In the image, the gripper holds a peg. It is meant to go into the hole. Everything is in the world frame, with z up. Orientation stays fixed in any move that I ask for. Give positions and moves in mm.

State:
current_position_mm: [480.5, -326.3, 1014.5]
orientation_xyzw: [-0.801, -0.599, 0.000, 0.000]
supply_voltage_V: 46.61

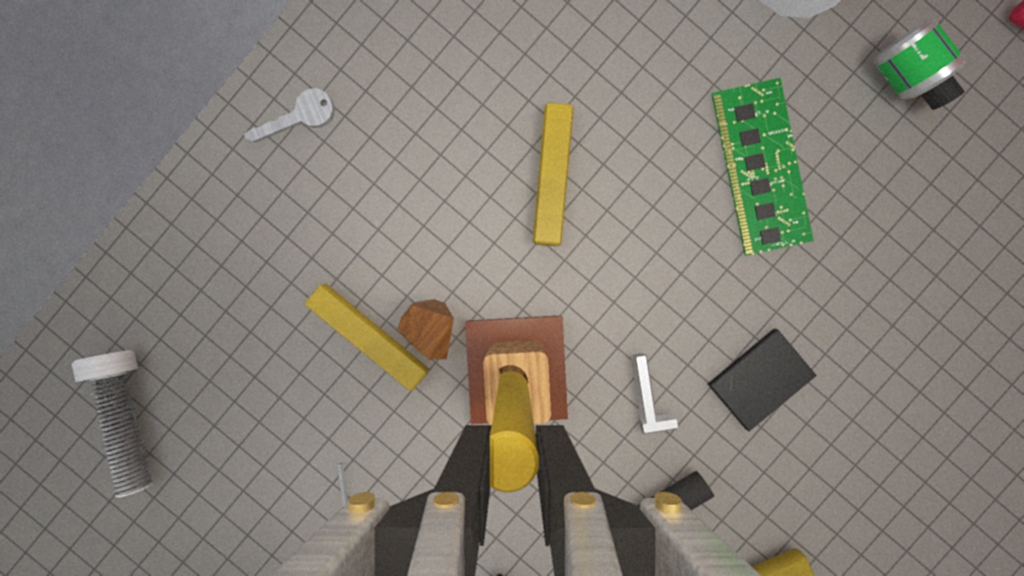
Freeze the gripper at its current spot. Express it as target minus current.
[0.0, 0.0, 0.0]
